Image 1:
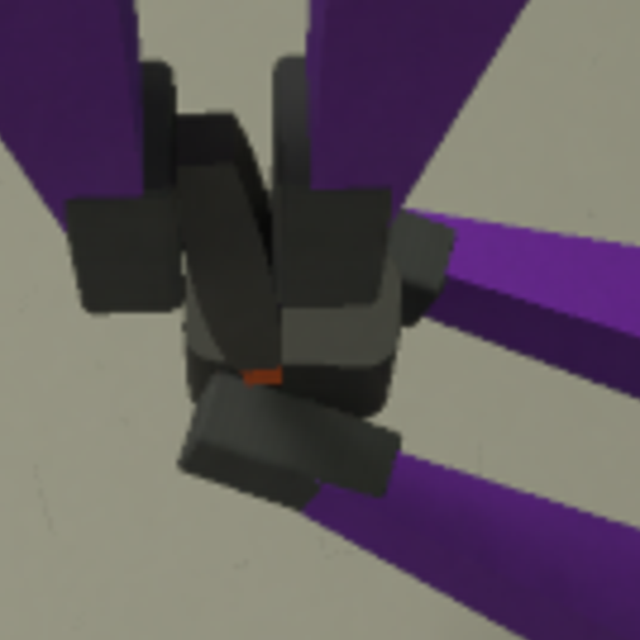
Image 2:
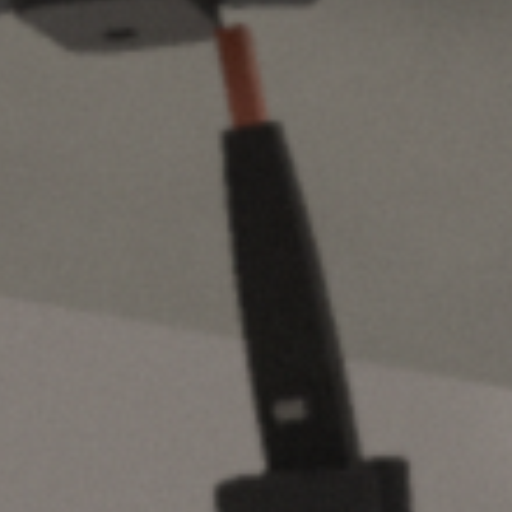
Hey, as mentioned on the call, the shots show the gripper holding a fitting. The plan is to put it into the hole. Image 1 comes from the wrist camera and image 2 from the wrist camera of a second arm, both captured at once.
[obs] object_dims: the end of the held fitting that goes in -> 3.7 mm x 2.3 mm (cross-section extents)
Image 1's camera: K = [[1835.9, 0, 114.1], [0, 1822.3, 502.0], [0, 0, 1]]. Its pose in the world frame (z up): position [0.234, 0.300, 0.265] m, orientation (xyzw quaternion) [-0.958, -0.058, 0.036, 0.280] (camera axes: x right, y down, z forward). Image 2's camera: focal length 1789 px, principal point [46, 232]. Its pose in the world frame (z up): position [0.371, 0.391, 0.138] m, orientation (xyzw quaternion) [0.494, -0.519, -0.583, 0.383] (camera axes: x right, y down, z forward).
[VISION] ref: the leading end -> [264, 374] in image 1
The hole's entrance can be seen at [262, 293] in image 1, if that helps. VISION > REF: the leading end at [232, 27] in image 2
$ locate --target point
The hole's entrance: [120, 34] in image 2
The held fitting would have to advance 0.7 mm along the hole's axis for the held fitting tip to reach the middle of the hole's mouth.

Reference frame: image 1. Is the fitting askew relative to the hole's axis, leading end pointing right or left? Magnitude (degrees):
4.5° right
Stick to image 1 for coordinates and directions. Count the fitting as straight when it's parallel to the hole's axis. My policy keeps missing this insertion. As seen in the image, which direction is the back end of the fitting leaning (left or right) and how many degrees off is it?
Left, 4.5 degrees
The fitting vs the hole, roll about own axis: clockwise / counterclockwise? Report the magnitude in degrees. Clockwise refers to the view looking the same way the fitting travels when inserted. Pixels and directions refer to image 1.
Can't tell exactly from this view: somewhere between 13.0° clockwise and 18.0° counterclockwise. A closer look or another angle would help.
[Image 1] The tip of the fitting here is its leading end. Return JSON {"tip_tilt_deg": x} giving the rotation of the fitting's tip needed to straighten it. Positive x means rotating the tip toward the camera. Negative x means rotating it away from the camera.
{"tip_tilt_deg": 5.4}
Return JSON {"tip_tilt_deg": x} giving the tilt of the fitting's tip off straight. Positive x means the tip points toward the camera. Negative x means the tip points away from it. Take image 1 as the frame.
{"tip_tilt_deg": -5.4}
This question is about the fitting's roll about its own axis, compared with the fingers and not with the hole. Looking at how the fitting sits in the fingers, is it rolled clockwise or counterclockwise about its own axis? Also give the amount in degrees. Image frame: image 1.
Can't tell exactly from this view: probably between 22.0° clockwise and 10.0° counterclockwise. A closer look or another angle would help.
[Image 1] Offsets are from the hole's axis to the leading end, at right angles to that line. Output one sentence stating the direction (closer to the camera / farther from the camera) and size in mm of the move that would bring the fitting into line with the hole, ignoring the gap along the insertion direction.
Move it 9.3 mm farther from the camera.
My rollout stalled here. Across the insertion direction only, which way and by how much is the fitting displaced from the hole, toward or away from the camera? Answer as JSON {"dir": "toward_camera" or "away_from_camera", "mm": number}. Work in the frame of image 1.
{"dir": "toward_camera", "mm": 9.3}
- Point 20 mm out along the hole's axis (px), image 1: [264, 203]
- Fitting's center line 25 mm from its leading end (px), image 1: [243, 293]
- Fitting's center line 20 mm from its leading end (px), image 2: [278, 272]
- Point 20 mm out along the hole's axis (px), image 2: [138, 277]
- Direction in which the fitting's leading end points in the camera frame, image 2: [-0.18, -0.98, 0.03]
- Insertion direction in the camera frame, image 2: [-0.07, -0.99, 0.08]
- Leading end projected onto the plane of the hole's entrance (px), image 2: [231, 19]
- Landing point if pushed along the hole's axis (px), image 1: [263, 376]
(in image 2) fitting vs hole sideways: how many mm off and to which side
9.1 mm, right
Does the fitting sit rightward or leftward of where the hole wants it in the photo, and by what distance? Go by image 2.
Rightward, 9.1 mm
